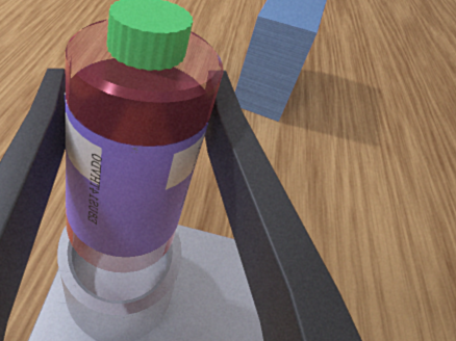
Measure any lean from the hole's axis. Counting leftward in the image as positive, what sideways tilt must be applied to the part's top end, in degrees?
3.5°

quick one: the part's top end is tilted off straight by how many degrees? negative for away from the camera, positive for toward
-5.0°

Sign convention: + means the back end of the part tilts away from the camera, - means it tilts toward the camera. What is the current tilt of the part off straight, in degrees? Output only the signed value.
+5.0

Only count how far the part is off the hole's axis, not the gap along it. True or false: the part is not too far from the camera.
True

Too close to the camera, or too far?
Too close.
